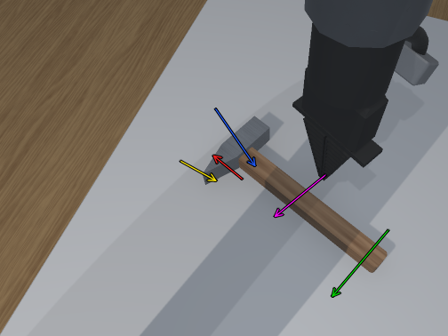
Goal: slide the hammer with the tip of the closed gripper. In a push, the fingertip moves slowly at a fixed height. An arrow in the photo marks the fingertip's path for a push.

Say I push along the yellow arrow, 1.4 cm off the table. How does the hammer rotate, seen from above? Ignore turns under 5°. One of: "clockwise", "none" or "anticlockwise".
anticlockwise
